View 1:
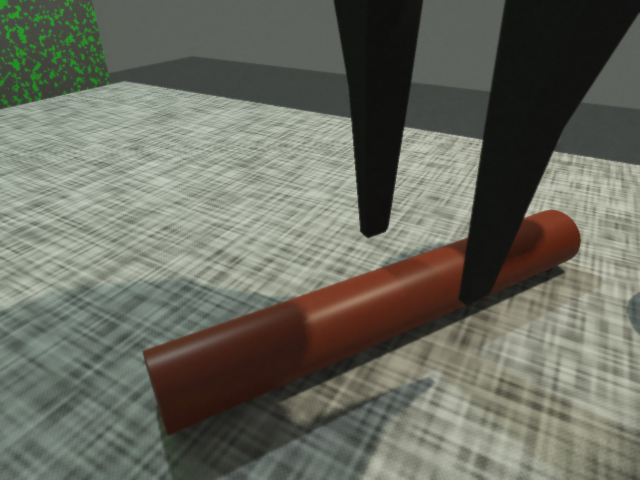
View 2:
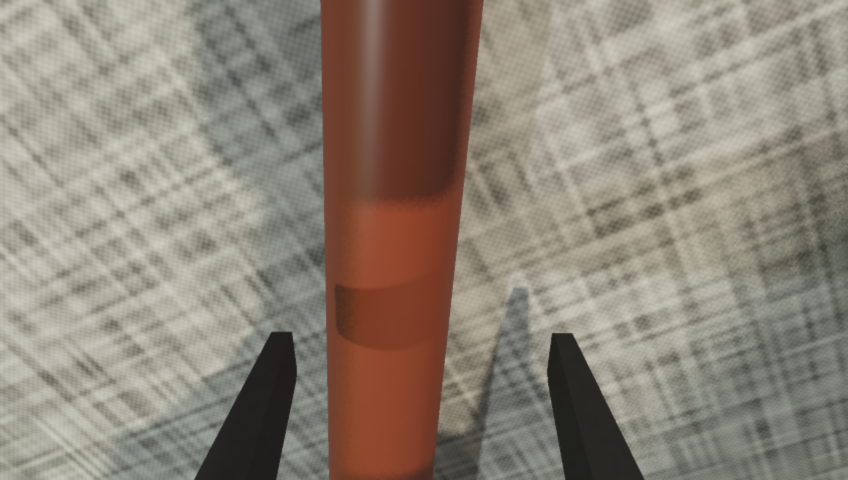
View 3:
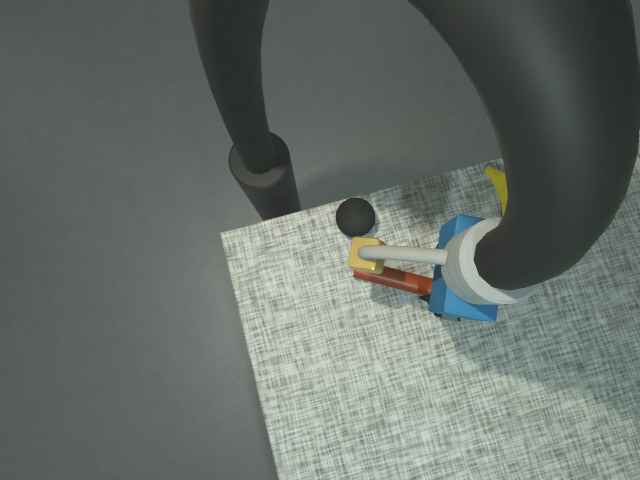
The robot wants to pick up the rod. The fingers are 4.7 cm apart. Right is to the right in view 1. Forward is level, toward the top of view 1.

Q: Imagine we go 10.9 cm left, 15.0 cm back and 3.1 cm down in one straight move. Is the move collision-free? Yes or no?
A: No
